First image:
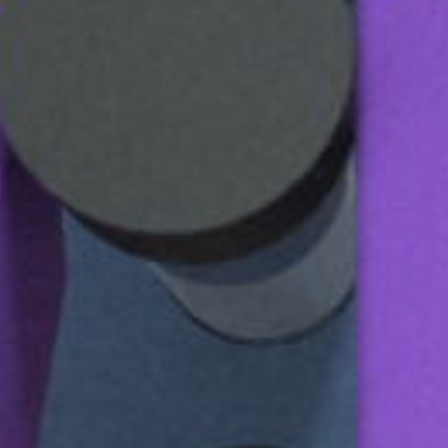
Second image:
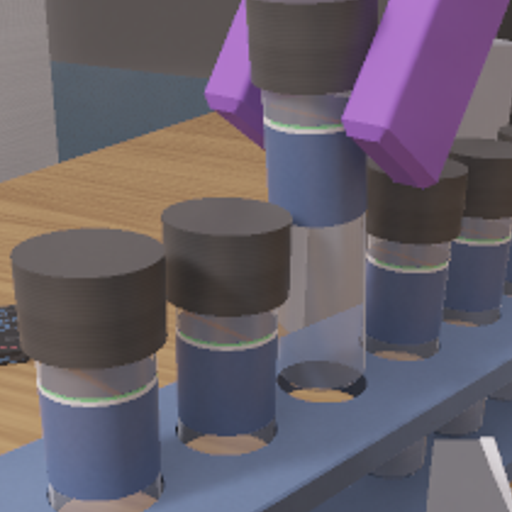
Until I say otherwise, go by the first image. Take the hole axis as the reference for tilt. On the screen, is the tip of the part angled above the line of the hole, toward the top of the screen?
No

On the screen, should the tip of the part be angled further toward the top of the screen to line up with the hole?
Yes
